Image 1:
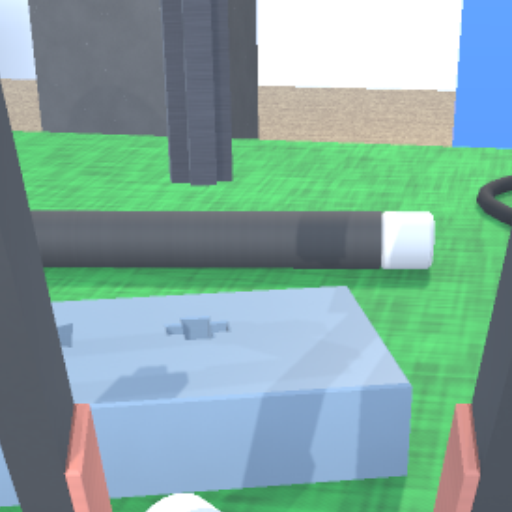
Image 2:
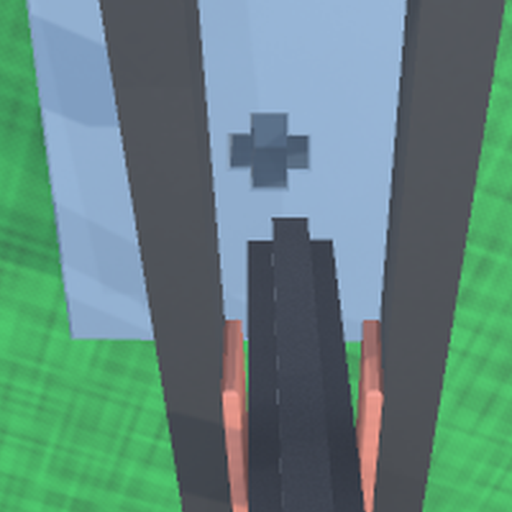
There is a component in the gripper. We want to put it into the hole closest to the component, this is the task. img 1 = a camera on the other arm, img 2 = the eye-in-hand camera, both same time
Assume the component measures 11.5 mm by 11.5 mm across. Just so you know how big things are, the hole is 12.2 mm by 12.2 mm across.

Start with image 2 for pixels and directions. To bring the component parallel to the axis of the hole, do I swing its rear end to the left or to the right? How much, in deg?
2 degrees left
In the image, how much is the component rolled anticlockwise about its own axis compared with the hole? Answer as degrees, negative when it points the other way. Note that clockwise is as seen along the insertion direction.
1
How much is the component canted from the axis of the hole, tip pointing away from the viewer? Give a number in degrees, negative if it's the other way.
0
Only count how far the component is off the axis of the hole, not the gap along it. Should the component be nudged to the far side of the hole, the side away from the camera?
No
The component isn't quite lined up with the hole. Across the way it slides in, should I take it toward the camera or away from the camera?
toward
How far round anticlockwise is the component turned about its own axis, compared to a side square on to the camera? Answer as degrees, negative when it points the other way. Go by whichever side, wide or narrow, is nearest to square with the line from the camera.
-3
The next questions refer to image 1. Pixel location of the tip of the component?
(201, 179)
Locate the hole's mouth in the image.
(197, 327)
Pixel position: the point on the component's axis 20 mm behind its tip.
(196, 65)
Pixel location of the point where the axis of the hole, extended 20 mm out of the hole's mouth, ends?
(192, 227)
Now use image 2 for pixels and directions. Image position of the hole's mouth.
(268, 152)
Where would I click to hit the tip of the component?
(290, 255)
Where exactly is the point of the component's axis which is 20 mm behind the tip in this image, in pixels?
(294, 335)
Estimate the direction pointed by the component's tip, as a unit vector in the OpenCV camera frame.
[-0.04, -0.61, 0.79]
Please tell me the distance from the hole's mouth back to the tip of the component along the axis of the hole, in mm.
28.0
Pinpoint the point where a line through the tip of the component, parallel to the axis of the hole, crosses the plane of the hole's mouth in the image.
(291, 166)
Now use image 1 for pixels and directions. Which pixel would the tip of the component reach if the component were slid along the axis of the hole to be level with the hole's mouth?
(206, 321)
